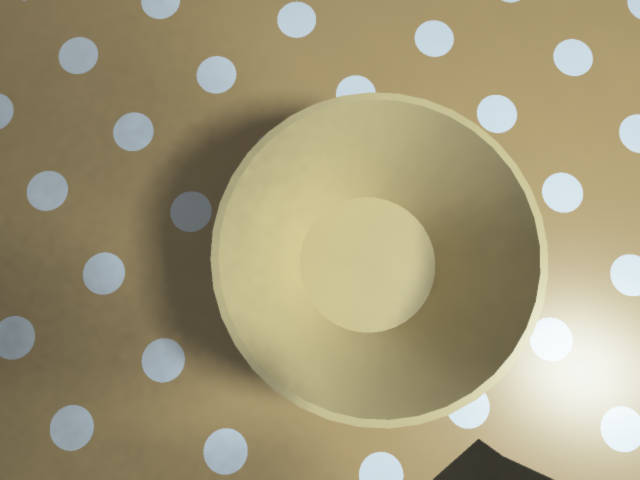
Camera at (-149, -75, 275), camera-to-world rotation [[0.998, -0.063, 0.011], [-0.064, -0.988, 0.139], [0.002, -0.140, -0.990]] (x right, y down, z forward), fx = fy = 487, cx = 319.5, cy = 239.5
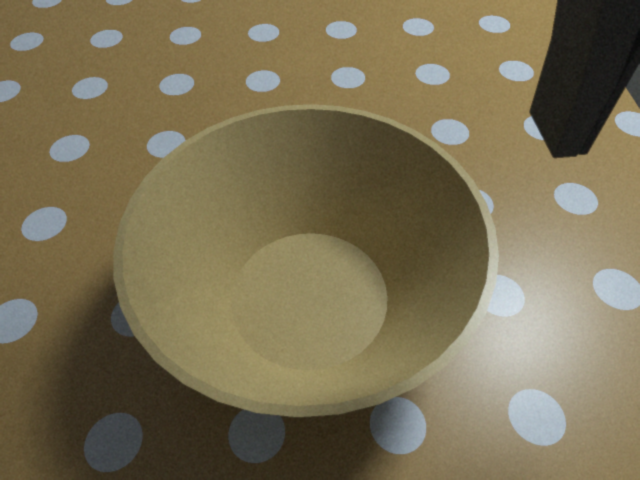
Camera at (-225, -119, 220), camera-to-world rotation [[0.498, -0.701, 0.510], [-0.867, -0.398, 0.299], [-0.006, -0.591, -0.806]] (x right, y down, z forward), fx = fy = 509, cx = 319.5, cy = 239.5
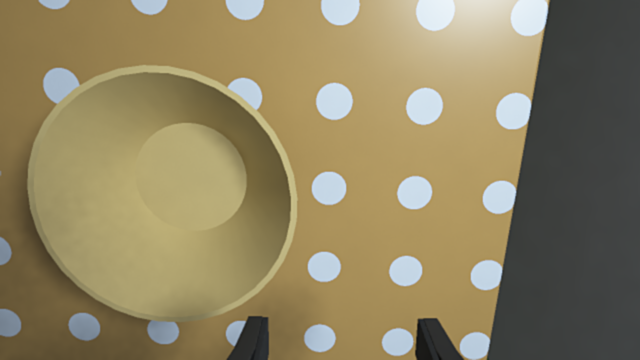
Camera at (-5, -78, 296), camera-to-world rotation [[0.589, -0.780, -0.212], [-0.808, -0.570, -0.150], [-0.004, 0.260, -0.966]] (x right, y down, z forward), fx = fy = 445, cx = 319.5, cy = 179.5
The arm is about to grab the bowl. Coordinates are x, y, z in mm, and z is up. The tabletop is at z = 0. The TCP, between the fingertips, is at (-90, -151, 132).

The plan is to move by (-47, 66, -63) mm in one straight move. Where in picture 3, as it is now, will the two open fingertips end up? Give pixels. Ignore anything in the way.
(135, 265) and (246, 267)

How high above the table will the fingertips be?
69 mm

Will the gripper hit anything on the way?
No

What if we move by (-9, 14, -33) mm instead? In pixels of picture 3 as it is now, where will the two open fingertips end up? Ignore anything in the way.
(241, 293) and (367, 294)

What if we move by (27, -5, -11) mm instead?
(315, 281) and (458, 283)

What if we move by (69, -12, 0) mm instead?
(393, 225) and (551, 227)

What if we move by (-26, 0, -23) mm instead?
(244, 344) and (372, 345)

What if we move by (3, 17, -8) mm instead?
(241, 297) and (385, 299)

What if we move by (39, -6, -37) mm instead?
(333, 238) and (461, 239)

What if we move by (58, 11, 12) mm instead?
(330, 224) and (500, 226)

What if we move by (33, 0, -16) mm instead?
(315, 260) and (456, 262)
